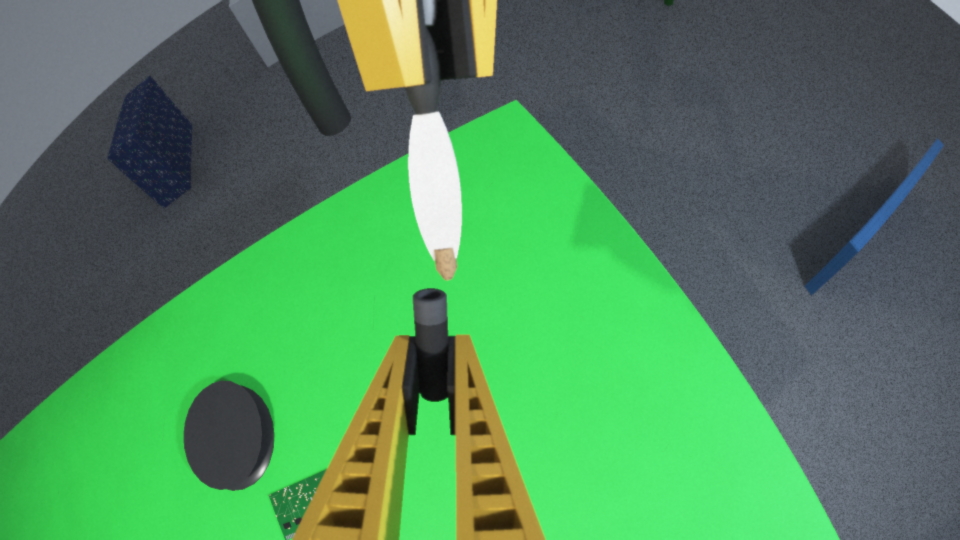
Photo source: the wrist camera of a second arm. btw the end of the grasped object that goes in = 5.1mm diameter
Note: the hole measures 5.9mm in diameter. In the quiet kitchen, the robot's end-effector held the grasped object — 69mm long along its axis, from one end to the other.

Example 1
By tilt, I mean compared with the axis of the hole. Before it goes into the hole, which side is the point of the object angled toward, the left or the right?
It's angled toward the right.
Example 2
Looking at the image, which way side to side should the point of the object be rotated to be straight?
Left
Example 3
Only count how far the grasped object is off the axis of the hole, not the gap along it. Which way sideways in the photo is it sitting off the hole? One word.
right
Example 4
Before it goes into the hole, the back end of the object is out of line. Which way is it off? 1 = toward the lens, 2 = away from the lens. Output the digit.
1
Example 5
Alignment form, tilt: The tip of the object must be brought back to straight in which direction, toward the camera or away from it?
The tip must be brought back 4° toward the camera.
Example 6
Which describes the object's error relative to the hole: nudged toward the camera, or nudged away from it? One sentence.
It's nudged toward the camera.
